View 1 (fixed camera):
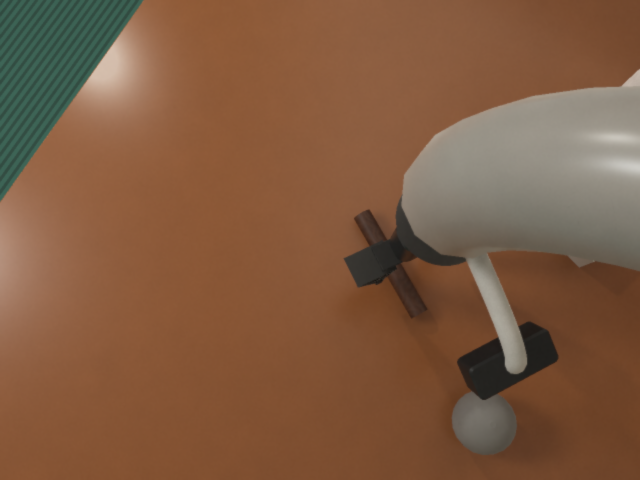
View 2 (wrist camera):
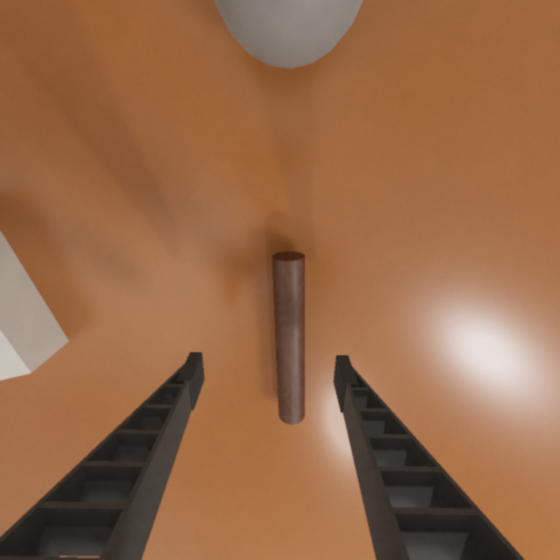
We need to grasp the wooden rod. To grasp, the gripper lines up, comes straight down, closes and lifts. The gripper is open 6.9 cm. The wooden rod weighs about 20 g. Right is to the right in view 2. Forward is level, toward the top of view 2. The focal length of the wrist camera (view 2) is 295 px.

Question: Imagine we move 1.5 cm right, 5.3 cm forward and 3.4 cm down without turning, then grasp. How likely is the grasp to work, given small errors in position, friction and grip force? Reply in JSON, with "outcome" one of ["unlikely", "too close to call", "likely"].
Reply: {"outcome": "likely"}

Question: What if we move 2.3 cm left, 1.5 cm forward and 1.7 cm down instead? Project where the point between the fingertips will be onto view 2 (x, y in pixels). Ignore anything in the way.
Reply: (228, 326)

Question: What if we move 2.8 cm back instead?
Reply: (269, 408)
